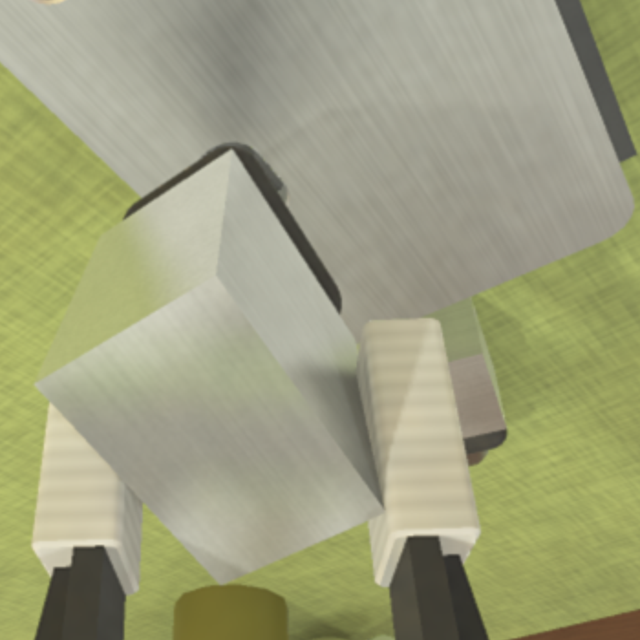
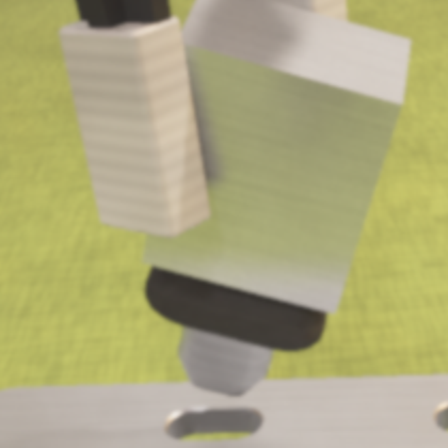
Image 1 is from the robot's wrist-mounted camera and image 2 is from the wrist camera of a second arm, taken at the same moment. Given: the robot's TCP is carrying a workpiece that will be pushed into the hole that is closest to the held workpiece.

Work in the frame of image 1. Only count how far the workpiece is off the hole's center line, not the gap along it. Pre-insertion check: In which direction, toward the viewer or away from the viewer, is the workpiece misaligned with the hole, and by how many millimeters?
Toward the viewer, 2.0 mm

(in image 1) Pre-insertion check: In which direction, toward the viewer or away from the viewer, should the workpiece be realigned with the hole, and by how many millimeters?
Away from the viewer, 2.0 mm

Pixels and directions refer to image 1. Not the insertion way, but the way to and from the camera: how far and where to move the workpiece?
2.0 mm farther from the camera

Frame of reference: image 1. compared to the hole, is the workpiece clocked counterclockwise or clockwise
clockwise

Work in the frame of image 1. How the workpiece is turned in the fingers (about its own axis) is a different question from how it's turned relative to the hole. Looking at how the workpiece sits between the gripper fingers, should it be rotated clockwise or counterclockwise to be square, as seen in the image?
Clockwise

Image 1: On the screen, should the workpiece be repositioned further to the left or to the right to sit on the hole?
It should be repositioned further to the right.

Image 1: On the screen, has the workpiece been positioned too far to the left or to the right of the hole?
It has been positioned too far to the left.

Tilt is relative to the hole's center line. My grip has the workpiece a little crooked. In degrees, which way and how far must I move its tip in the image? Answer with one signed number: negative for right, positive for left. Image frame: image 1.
2°

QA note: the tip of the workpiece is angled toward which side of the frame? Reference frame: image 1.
Right

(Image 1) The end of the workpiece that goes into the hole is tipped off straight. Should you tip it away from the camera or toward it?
toward

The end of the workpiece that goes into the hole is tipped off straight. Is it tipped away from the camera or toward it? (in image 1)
away

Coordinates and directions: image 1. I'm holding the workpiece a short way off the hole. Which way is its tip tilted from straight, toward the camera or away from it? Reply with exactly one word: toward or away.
away
